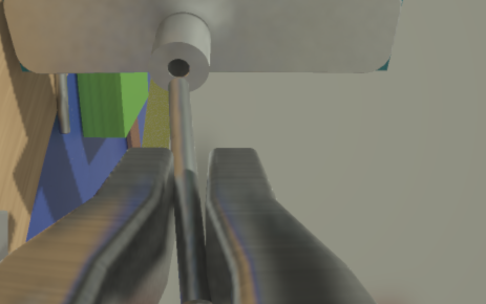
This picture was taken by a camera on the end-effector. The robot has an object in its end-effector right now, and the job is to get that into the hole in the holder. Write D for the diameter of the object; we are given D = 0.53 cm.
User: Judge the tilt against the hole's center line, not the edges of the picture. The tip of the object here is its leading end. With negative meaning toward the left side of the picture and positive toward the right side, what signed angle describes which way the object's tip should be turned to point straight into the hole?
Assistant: +7.6°

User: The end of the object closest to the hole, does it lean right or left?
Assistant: It leans left.

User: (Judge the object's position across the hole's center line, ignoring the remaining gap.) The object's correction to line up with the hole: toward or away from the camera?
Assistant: Away

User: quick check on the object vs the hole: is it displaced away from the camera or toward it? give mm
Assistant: toward the camera, 1.2 mm

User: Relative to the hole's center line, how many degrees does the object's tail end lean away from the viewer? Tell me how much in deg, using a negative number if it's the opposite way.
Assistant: 3.5

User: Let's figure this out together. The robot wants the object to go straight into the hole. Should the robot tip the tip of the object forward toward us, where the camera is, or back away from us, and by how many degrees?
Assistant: Back away from us, 3.5 degrees.

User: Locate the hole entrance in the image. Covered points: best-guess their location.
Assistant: (178, 68)

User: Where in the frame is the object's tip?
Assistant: (178, 84)

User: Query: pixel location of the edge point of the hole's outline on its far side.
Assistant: (177, 77)

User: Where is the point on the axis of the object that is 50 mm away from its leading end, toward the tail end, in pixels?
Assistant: (192, 265)

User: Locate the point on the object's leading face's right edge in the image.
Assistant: (186, 85)

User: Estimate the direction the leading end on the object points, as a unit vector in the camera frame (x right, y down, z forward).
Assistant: [-0.12, -0.68, 0.73]

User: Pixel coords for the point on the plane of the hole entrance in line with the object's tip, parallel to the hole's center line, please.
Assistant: (181, 65)
